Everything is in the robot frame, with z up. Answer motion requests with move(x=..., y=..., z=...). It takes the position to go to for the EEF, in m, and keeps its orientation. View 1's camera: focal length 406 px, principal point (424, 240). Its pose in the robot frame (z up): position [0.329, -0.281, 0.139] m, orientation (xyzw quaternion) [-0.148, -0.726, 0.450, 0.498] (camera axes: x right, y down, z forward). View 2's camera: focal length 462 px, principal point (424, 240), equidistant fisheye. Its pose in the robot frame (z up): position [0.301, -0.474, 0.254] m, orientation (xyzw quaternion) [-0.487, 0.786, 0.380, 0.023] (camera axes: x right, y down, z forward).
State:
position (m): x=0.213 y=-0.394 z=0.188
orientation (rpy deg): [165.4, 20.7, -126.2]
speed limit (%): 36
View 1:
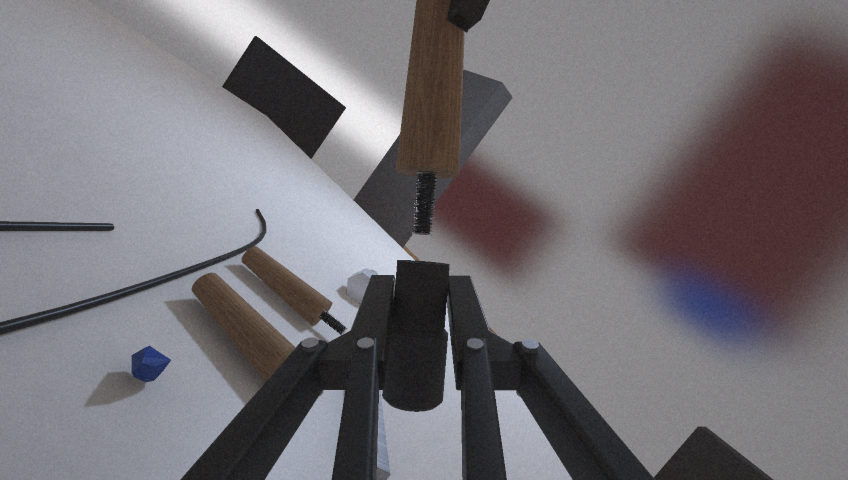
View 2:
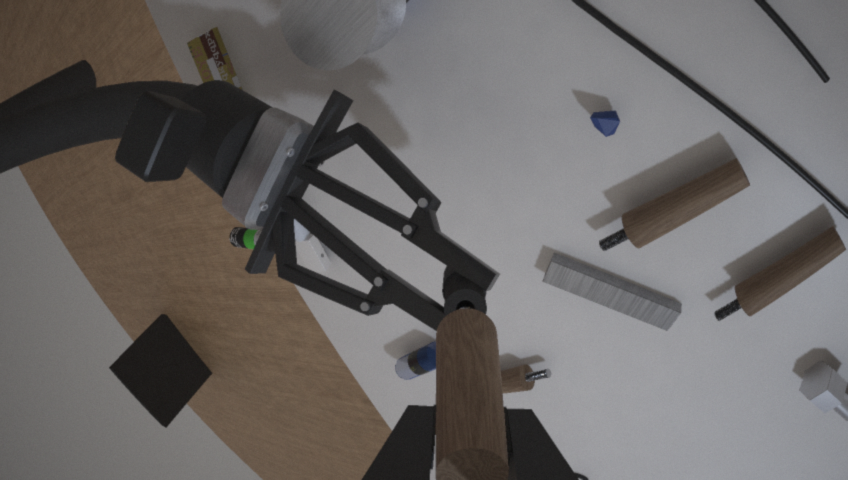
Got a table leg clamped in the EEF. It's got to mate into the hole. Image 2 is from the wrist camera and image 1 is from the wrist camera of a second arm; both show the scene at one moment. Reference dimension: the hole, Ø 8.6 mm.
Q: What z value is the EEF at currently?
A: 0.188 m
